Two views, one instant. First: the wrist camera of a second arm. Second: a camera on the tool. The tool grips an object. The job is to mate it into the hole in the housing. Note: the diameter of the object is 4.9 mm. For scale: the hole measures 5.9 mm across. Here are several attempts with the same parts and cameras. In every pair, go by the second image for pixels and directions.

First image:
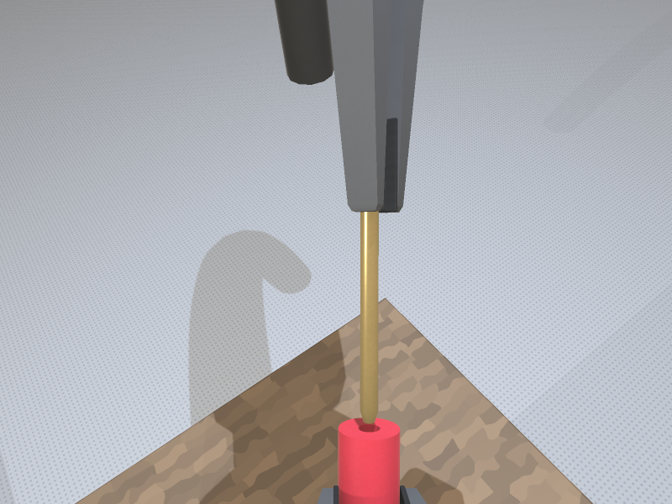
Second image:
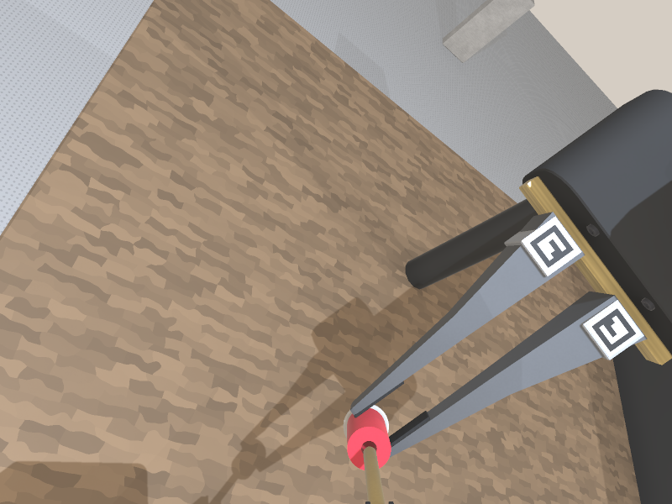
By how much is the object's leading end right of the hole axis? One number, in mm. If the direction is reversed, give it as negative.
0.0
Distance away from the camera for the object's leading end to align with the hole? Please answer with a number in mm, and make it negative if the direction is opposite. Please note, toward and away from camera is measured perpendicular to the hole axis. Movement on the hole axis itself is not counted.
0.0
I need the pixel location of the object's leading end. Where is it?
(369, 450)
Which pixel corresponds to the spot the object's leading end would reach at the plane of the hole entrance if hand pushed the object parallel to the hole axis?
(369, 448)

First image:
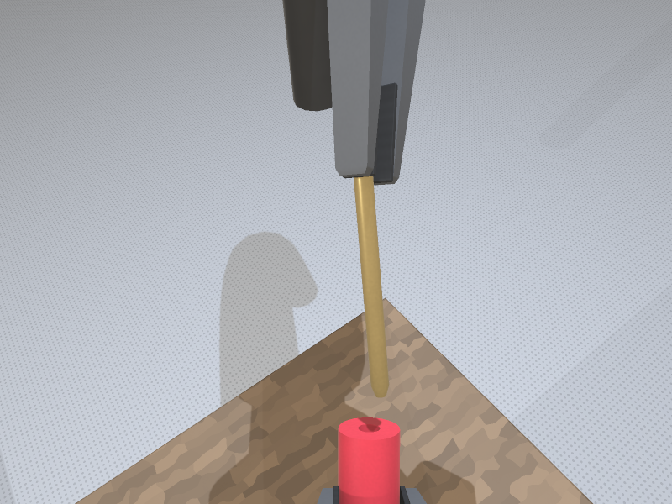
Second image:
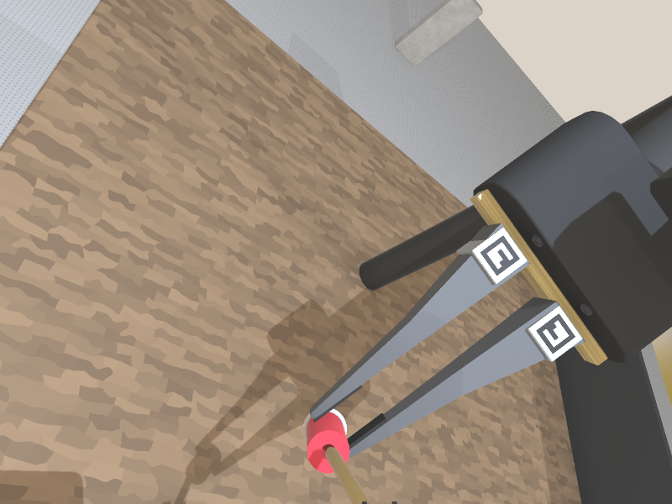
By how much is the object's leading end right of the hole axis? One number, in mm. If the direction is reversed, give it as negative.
0.7
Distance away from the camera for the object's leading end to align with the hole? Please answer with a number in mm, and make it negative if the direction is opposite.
3.6
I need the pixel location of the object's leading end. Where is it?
(330, 451)
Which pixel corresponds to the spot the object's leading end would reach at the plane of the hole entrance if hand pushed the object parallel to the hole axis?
(328, 442)

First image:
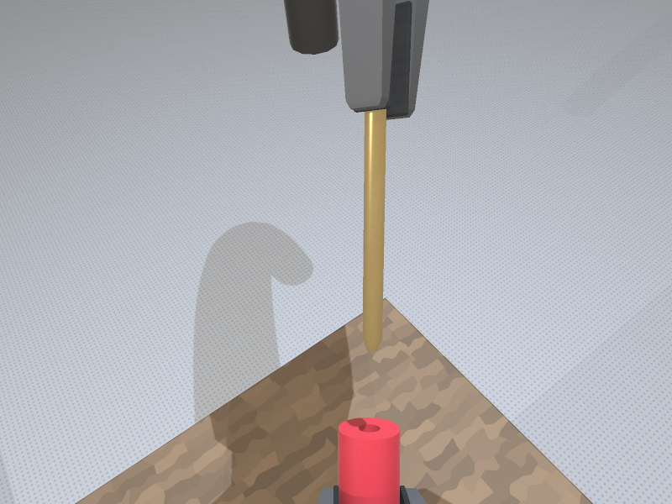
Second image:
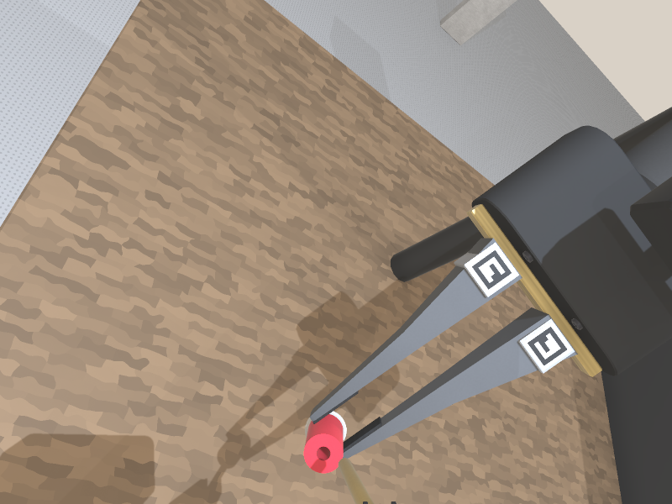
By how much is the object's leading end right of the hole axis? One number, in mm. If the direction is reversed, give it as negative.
8.0
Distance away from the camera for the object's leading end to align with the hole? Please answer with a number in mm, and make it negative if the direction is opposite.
6.6
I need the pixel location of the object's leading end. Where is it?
(343, 462)
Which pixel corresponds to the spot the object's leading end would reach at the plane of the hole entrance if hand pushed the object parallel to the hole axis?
(343, 438)

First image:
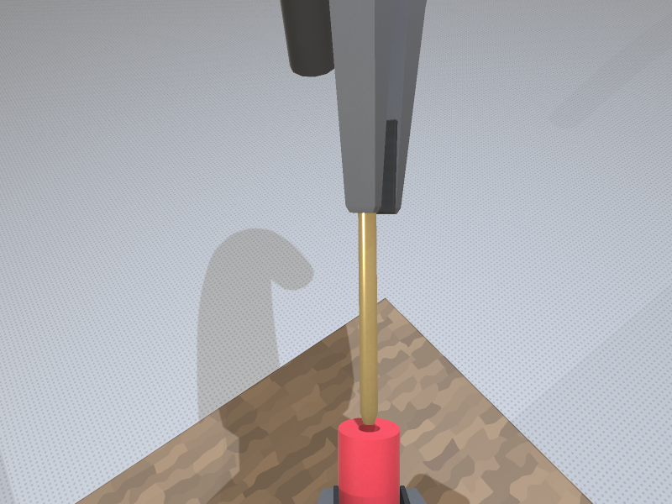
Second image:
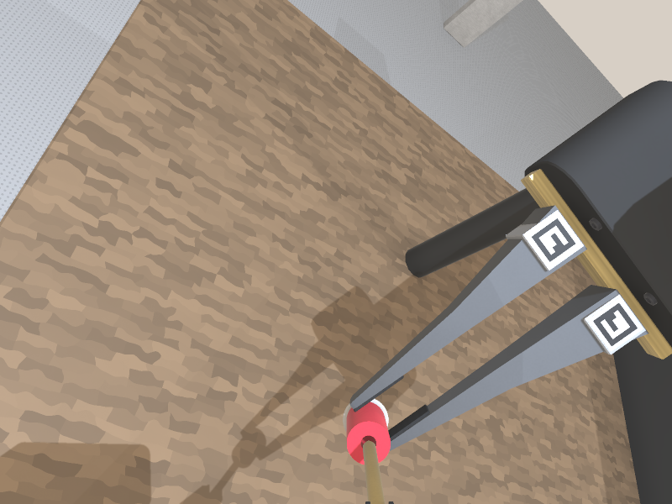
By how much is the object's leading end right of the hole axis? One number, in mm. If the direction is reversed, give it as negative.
0.0
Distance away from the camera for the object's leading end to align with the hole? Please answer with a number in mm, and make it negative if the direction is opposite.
0.0
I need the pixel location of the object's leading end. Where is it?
(368, 444)
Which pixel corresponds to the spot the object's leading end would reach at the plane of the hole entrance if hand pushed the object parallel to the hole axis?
(368, 443)

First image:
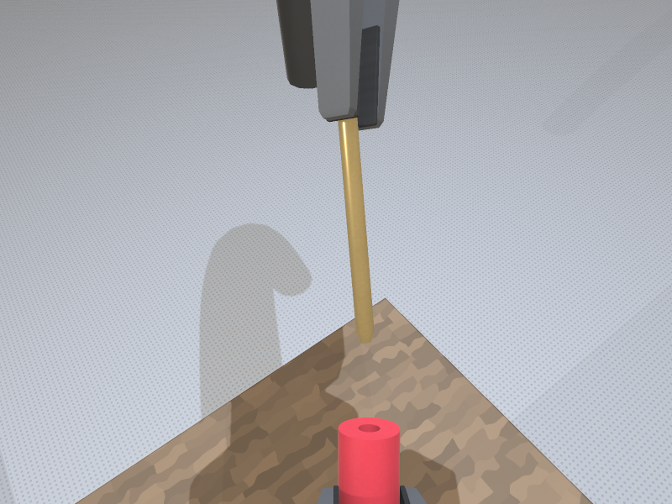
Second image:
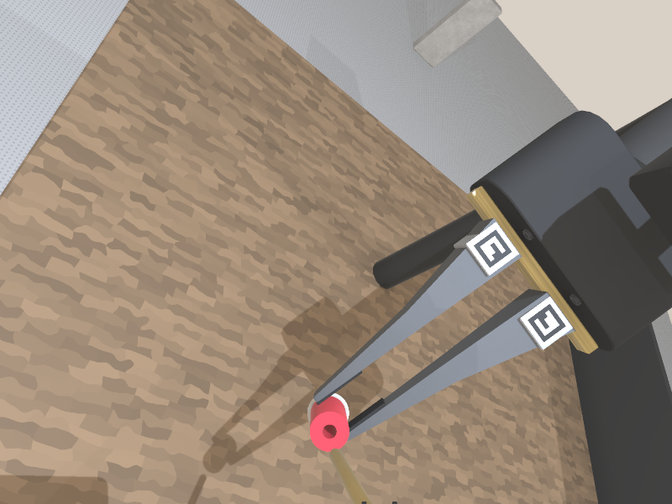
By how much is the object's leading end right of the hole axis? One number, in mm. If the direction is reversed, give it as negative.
1.1
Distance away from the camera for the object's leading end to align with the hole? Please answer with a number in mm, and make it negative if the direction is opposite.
-0.4
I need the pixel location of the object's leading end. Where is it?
(334, 452)
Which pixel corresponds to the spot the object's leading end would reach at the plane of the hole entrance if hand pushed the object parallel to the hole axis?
(332, 432)

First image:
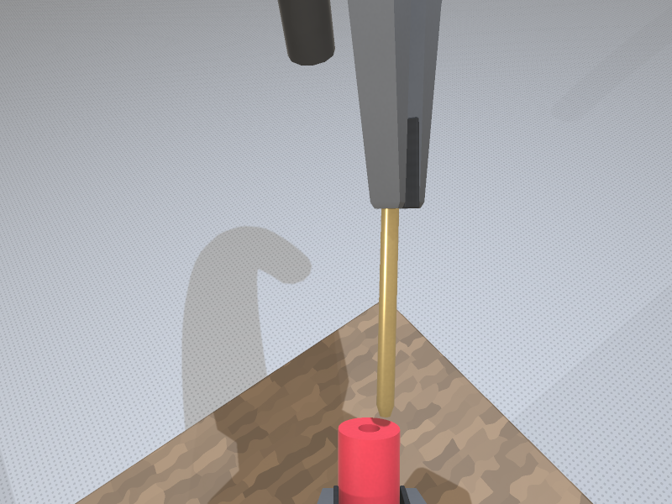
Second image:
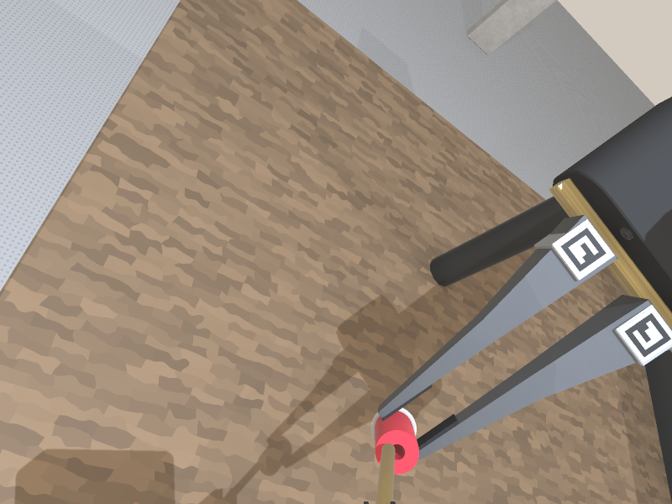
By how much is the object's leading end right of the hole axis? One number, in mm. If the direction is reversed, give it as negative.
-2.9
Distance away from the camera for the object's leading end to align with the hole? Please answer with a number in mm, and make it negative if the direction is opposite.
3.4
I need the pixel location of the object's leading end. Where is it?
(388, 446)
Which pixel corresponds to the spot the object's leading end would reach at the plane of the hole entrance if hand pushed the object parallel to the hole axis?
(388, 444)
